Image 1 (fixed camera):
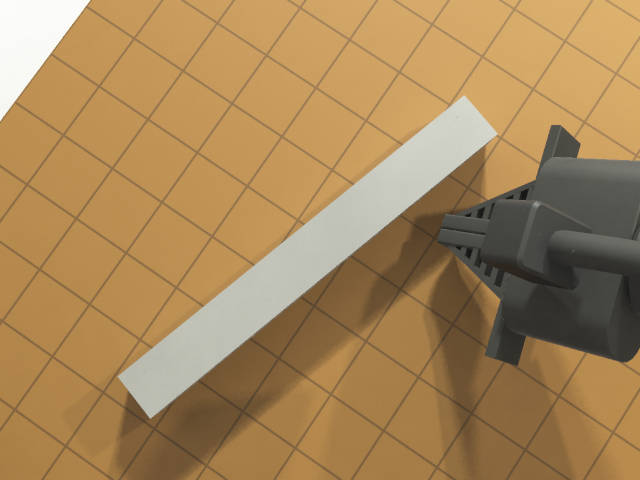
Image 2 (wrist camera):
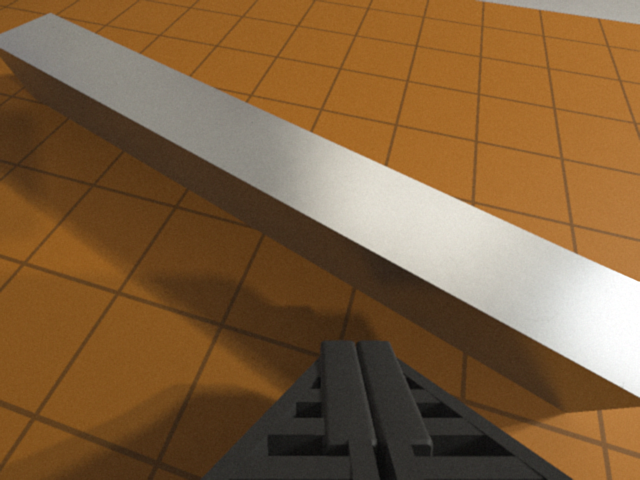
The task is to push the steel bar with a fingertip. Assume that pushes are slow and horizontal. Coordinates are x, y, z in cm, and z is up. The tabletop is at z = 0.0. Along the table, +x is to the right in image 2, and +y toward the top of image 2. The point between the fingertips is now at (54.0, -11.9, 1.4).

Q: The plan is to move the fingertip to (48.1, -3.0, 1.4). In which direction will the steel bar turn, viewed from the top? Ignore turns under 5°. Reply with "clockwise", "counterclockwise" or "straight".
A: straight

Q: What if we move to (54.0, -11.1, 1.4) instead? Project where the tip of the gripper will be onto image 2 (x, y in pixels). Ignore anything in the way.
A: (352, 334)

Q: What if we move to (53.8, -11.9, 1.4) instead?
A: (347, 370)

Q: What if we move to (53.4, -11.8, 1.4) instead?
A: (330, 363)
